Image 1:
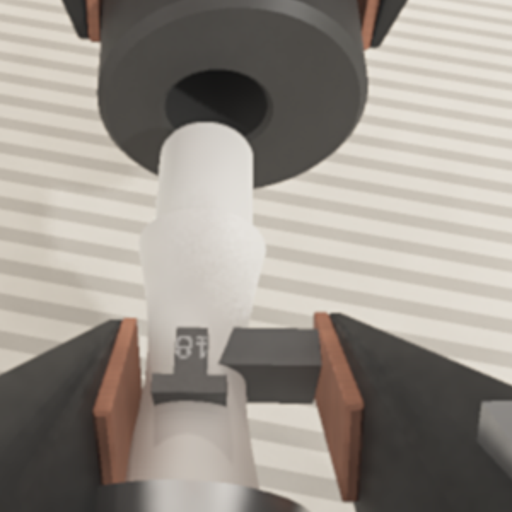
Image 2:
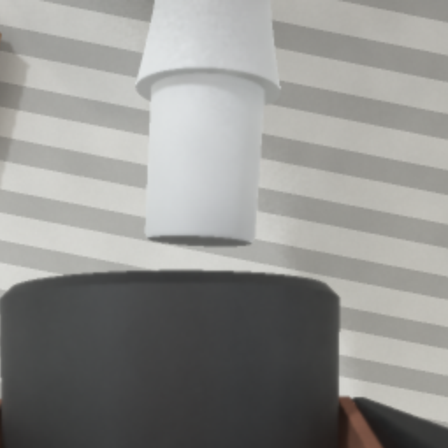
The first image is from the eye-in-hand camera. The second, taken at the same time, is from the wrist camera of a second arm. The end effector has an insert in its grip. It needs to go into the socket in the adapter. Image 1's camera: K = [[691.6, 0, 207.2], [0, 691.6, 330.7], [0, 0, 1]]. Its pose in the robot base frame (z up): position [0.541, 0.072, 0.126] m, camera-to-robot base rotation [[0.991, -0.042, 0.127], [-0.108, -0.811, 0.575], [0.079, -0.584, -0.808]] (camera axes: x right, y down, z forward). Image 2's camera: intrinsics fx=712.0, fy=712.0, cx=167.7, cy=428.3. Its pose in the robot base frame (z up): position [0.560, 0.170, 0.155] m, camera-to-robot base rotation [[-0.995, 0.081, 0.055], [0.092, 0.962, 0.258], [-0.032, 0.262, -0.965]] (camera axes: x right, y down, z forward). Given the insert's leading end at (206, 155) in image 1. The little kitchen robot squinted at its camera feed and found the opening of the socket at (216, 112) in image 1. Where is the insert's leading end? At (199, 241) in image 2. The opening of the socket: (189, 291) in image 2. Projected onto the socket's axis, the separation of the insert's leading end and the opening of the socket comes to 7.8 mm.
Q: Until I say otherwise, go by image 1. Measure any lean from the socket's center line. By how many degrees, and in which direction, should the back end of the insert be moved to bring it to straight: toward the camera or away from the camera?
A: 5°, away from the camera
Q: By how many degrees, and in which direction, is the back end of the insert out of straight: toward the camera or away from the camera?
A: 5°, toward the camera
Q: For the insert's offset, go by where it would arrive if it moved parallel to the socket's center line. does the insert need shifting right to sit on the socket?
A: yes
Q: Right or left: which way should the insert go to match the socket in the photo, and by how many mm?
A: Right, 1.9 mm
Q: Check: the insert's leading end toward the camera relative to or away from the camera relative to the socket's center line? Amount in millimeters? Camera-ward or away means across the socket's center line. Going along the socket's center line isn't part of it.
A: away, 2.6 mm
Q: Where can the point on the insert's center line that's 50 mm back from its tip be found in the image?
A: (193, 406)
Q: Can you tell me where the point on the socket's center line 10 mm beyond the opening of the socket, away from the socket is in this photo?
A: (217, 155)
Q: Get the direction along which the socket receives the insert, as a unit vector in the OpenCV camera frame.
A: [-0.02, -0.90, 0.43]
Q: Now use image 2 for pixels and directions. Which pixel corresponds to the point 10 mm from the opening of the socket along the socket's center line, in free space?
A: (188, 222)
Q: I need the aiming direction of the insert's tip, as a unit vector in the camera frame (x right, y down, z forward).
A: [-0.05, 0.99, 0.16]
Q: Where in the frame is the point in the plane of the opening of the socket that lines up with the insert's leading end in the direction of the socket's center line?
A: (199, 292)
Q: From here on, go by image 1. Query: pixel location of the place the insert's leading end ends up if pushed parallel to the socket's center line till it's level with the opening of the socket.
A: (206, 122)
